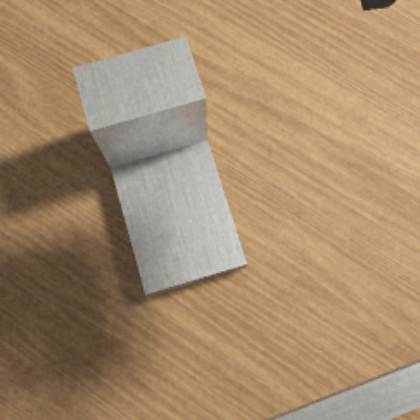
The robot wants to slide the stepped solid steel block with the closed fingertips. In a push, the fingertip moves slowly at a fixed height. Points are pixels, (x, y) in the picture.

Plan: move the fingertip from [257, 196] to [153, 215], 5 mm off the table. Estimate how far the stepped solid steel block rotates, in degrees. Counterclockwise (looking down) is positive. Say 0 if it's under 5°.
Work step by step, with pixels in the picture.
In the picture, it goes mostly left.
The center of mass is at [157, 145]. Projected to the push's height, it's at [160, 158].
The push's line passes below the center of mass.
Pushing left, below the center of mass, turns it clockwise.
Answer: -45
